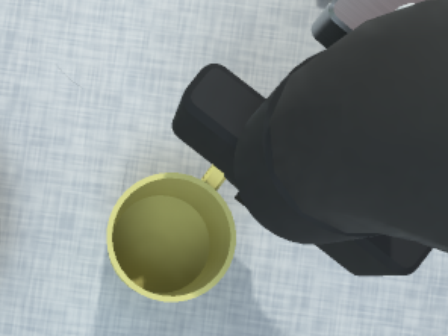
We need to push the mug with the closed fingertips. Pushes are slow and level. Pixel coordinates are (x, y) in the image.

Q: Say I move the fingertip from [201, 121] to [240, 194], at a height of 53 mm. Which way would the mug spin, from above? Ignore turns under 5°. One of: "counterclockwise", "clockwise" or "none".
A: clockwise
